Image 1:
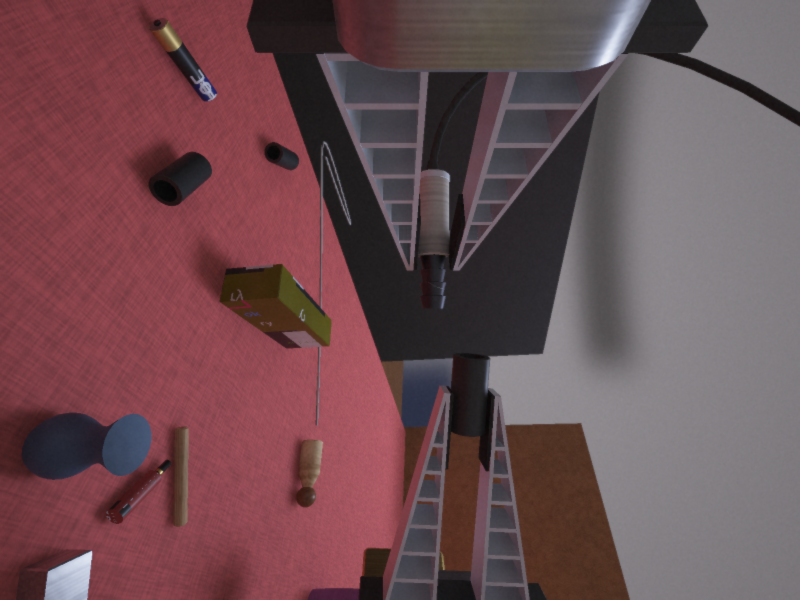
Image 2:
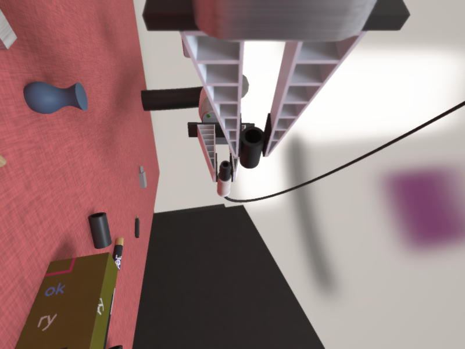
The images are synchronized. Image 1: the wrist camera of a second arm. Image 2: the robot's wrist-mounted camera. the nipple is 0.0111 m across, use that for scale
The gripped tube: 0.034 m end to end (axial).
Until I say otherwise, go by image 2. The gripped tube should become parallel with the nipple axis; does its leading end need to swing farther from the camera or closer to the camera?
closer
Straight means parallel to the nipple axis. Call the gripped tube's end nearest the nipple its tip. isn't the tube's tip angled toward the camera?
no
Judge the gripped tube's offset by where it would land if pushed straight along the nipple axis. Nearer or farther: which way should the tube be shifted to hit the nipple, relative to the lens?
Farther
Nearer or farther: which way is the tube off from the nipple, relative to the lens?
Nearer
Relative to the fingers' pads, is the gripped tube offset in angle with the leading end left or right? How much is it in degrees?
0 degrees
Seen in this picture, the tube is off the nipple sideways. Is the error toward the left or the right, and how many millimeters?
Toward the right, 19.6 mm
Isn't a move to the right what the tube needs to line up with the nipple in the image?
No
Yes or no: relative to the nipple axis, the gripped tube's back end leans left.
yes
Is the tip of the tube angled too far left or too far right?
Too far right
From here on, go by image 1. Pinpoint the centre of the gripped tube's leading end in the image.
(471, 355)
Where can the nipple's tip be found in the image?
(433, 308)
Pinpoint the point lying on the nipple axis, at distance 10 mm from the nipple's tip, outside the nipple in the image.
(433, 331)
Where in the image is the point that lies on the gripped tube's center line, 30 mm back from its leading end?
(466, 421)
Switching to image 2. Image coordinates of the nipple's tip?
(225, 164)
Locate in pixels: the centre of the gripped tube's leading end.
(249, 160)
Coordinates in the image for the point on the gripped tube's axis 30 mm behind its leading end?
(252, 139)
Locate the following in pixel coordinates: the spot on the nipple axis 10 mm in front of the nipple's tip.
(226, 158)
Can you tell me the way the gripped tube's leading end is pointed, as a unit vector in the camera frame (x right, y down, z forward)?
[0.00, 0.41, 0.91]
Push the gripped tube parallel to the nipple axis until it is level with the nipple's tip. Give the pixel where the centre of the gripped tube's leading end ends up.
(246, 172)
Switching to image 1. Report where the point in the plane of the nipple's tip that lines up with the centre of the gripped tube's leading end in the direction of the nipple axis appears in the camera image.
(471, 308)
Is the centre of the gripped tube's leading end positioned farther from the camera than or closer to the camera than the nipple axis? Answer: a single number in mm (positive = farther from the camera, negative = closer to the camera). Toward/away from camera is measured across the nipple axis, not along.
+11.2
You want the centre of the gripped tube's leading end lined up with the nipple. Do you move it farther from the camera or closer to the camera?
closer
